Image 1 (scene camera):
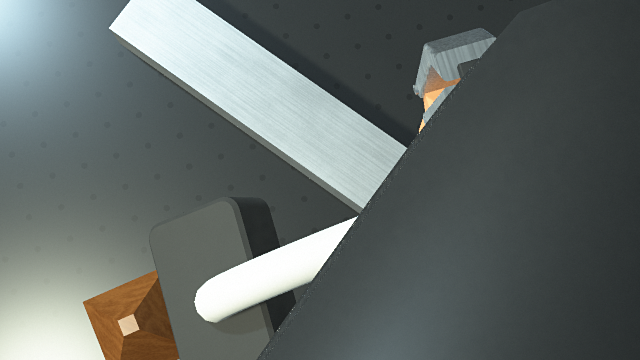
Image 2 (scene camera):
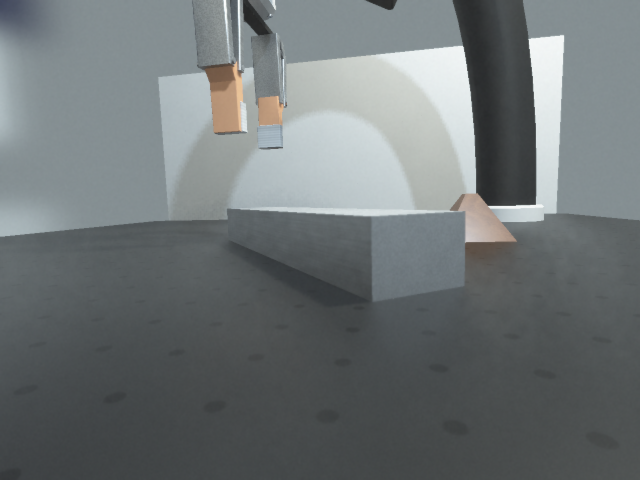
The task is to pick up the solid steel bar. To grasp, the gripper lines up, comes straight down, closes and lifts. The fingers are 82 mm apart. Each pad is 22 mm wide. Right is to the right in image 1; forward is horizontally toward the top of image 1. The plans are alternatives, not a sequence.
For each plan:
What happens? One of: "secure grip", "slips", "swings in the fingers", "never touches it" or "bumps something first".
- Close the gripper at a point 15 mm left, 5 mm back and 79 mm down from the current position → bumps something first
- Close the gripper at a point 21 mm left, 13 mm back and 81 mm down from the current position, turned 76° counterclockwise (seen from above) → slips
